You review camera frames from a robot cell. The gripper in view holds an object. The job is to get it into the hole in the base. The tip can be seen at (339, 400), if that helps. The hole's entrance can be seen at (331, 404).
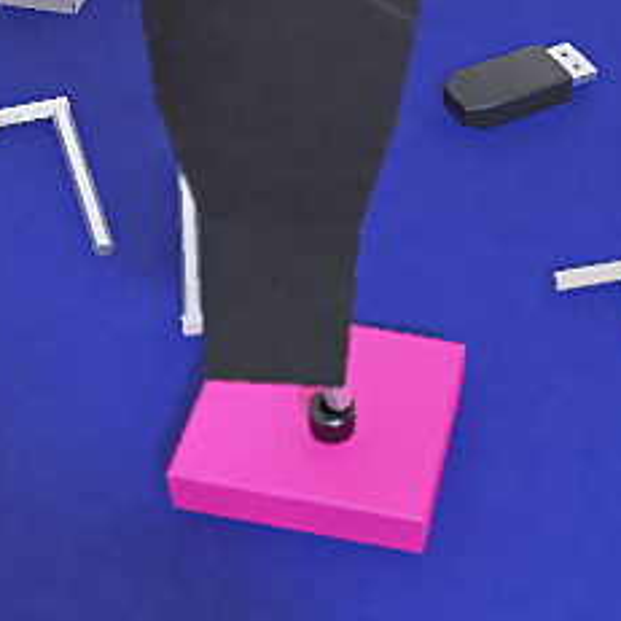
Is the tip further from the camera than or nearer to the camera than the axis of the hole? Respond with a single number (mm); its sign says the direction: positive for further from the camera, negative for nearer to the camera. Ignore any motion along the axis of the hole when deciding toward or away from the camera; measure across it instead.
-0.6
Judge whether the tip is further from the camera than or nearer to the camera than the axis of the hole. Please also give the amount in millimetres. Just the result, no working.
nearer, 0.6 mm
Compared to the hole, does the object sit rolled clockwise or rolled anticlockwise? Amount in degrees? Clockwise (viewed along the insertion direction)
Unclear from this view: somewhere between 5 deg clockwise and 27 deg anticlockwise. A closer look or another angle would help.
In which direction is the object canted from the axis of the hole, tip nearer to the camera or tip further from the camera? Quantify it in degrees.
Unclear from this view: somewhere between 4 deg further and 36 deg further. I'd look again from closer, or from another side.
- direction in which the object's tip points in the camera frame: [0.07, 0.49, 0.87]
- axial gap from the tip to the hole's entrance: 2.0 mm
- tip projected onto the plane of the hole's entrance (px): (339, 406)
